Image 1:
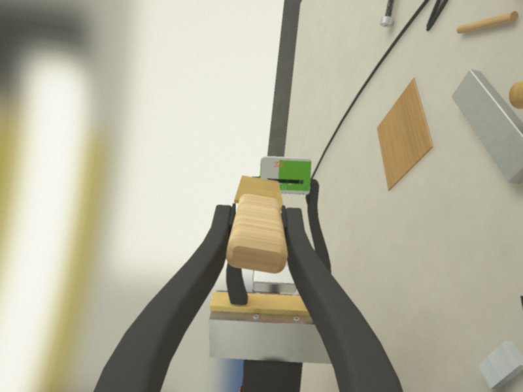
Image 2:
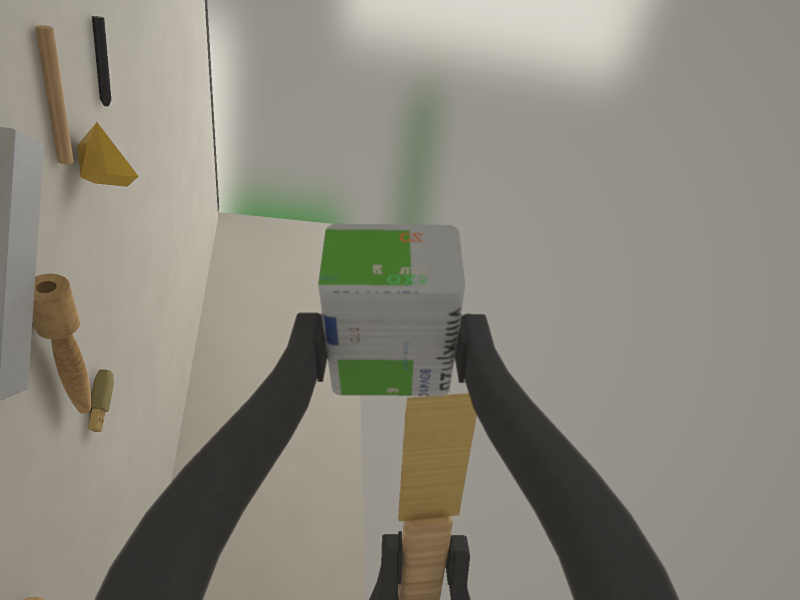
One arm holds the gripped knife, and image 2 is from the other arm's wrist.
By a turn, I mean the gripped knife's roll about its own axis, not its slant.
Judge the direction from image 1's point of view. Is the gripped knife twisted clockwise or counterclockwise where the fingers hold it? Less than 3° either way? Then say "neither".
clockwise
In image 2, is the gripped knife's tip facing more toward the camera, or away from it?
toward
